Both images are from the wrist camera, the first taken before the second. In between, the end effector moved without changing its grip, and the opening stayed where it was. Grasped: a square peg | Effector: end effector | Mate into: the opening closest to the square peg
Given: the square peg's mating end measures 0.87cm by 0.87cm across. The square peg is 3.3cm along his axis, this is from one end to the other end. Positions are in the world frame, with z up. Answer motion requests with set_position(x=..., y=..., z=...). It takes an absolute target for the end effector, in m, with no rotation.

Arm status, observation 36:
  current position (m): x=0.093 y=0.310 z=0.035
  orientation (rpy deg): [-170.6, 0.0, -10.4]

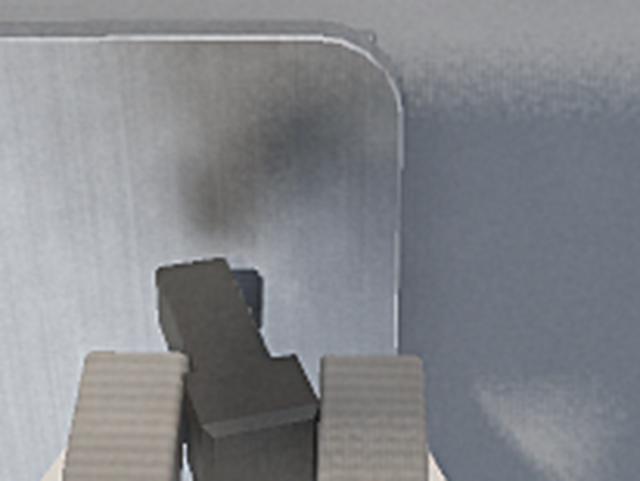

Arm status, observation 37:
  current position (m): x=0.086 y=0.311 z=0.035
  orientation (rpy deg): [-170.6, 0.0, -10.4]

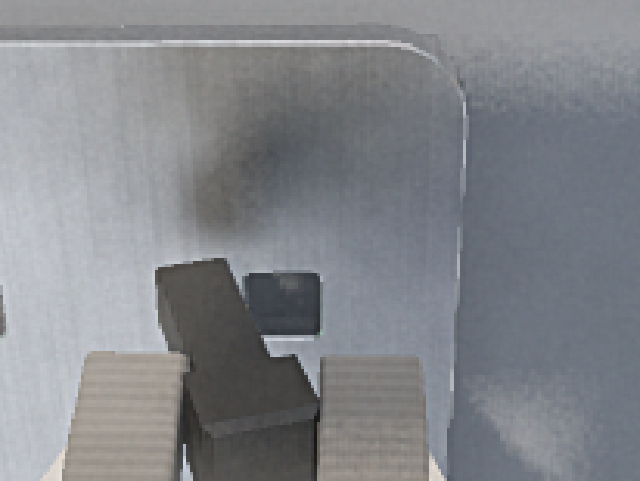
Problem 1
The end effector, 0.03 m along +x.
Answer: set_position(x=0.116, y=0.311, z=0.035)
